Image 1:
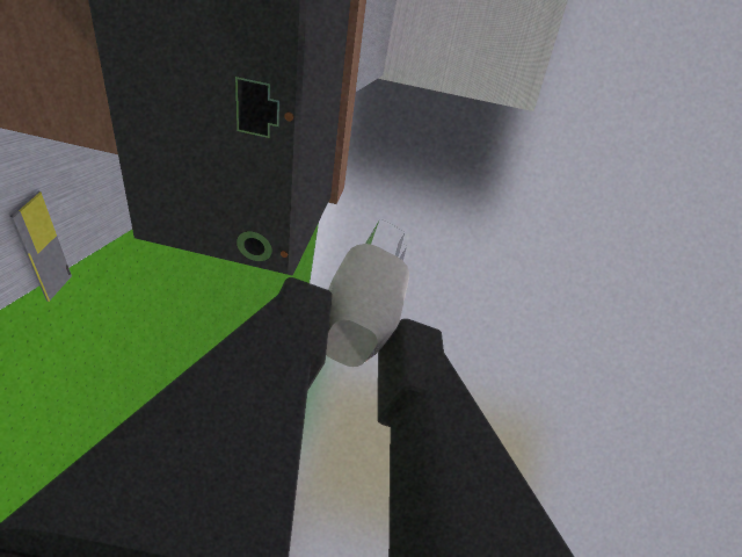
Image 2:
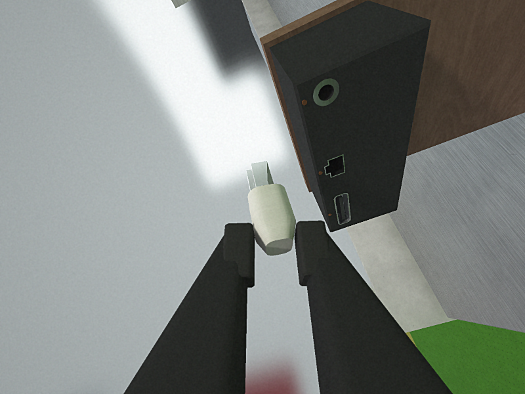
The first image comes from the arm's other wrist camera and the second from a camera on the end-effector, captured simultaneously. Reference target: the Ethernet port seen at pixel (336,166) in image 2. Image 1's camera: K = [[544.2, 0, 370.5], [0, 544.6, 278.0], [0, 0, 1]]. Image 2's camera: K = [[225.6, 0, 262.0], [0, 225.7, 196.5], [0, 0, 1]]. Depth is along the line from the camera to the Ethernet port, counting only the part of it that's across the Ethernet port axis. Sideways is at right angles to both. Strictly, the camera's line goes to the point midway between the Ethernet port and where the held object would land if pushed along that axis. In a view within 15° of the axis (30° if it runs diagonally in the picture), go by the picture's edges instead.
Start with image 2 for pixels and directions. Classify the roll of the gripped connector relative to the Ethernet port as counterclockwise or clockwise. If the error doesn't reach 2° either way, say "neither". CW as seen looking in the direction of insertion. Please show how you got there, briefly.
Across its tip, its midline runs from (249, 173) to (269, 170)
Matched to the Ethernet port, that would run from (250, 175) to (269, 168)
So it's rolled about 17° clockwise
Final answer: clockwise
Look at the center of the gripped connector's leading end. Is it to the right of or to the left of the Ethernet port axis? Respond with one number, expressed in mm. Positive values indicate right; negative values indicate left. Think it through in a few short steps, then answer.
Tip at (259, 171), Ethernet port at (336, 166)
Gap along the axis ≈ 7.9 mm
Pushed straight in, it lands at (256, 160)
Its miss has a component of 70.6 px left
Scale that way ≈ 2.15 px/mm
Offset = 70.6 / 2.15 = 32.8 mm
Final answer: -32.8
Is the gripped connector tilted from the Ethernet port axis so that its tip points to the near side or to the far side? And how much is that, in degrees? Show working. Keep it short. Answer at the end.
If it were straight, the gripped connector would be seen about 42° from end-on
It's seen about 46° from end-on
Its tail end leans 46 - 42 = 4° to the far side, so its tip points to the near side
Final answer: near side, 4°
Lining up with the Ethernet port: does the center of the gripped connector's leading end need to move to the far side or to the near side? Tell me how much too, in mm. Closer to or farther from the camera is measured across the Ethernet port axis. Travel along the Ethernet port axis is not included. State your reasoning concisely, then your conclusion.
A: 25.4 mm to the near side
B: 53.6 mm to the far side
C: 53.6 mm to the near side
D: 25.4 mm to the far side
Image 2: tip at (259, 171), Ethernet port at (336, 166)
Image 1: tip at (381, 242), Ethernet port at (253, 108)
Let g be the gap along the axis, d the offset away from image 2's camera, and s the offset to the right in image 2
s ≈ -32.9 mm
In image 2 it looks -14.6 mm out along the axis: 0.75 g + 0.65 d + 0.12 s = -14.6
In image 1 it looks 1.7 mm out along the axis: 0.53 g - 0.63 d + 0.56 s = 1.7
Solving: g = 7.8 mm, d = -25.4 mm
Final answer: D
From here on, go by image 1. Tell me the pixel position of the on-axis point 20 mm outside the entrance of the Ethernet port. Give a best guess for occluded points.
(216, 148)
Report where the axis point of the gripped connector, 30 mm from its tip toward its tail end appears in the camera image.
(355, 324)
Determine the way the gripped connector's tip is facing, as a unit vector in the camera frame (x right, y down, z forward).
[0.19, -0.58, 0.79]
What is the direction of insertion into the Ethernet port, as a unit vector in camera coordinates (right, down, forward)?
[0.20, -0.63, 0.75]
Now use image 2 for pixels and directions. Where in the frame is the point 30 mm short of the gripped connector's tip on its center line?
(275, 232)
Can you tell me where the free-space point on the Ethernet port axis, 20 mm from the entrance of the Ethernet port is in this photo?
(354, 195)
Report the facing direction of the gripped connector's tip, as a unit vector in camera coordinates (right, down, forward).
[-0.19, -0.76, 0.62]
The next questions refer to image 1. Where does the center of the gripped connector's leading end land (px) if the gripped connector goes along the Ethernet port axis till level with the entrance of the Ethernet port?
(387, 224)
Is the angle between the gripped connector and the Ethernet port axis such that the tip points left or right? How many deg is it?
right, 1°
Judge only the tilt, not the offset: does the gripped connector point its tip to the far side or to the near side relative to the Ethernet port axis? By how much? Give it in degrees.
far side, 3°
